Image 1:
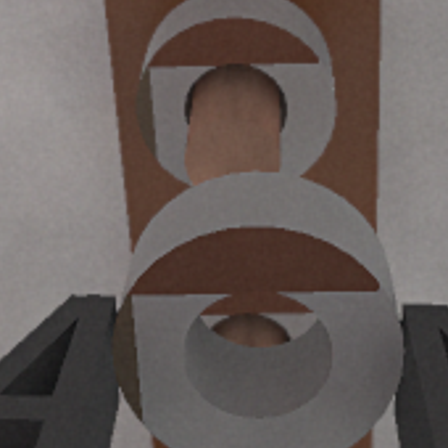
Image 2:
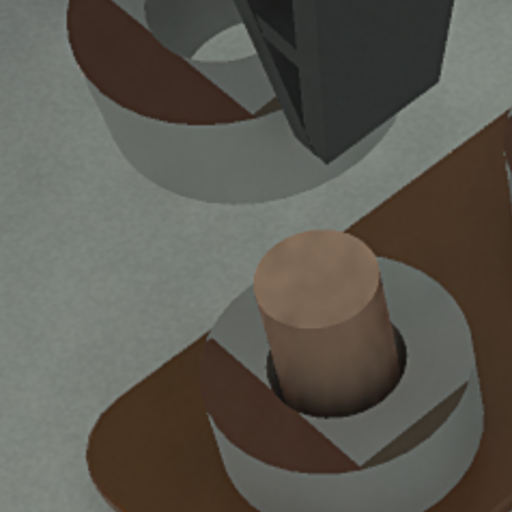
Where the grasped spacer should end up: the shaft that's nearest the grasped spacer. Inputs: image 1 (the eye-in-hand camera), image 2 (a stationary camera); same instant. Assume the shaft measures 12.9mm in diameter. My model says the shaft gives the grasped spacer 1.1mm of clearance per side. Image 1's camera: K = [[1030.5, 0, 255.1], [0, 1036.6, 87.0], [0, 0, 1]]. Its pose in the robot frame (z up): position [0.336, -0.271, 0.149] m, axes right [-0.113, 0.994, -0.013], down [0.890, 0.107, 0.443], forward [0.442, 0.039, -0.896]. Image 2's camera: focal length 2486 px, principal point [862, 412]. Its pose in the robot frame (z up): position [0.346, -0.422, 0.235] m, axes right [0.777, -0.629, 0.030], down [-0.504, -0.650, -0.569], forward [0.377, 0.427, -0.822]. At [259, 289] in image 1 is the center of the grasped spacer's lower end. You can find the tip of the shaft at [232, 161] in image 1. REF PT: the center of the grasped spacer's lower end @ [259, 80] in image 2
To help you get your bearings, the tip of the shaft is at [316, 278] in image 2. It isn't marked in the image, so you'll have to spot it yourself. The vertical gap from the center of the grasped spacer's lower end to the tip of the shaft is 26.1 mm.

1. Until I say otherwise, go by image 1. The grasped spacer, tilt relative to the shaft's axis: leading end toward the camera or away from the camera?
Away
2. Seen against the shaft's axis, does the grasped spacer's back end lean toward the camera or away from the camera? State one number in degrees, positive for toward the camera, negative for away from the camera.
+5
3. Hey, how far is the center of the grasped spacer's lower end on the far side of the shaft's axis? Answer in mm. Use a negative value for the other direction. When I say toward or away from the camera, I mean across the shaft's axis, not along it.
+1.0
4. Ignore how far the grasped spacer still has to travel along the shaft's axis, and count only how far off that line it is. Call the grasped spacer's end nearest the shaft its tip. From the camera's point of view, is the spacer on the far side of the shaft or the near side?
The far side
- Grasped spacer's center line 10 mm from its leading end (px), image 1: [258, 342]
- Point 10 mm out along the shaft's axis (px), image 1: [230, 201]
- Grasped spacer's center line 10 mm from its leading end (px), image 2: [233, 12]
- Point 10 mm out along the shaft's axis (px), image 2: [301, 216]
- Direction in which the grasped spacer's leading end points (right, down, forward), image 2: [0.03, 0.51, 0.86]
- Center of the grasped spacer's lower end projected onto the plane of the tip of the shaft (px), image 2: [302, 251]
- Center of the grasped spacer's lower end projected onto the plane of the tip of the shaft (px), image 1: [261, 168]
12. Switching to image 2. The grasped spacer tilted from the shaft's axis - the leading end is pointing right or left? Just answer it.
Right
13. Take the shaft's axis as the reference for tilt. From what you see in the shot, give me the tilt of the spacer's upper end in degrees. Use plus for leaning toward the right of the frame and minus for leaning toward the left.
-5°
